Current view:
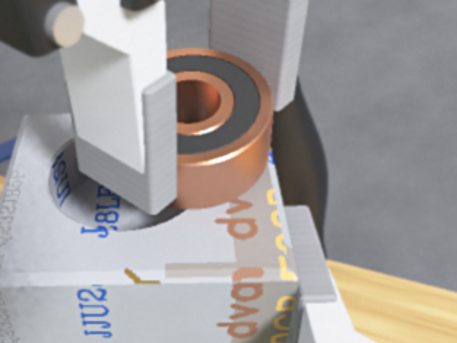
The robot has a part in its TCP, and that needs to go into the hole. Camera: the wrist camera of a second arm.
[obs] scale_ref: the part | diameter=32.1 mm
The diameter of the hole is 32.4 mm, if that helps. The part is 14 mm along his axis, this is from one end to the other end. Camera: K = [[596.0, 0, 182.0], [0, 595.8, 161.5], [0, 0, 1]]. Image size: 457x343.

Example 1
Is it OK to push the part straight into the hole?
No. Tilt the part's rear end 4.0° right and 8.8° farther from the camera, pivoting on its leading end. Move the part 14.0 mm left and 3.6 mm closer to the camera. Then guide it straight in.
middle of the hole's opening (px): (126, 170)
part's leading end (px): (192, 147)
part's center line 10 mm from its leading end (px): (190, 114)
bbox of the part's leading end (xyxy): [117, 94, 269, 209]
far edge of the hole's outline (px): (128, 123)
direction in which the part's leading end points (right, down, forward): [0.06, 0.64, 0.77]
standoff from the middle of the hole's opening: 2.8 mm
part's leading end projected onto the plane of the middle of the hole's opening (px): (192, 157)
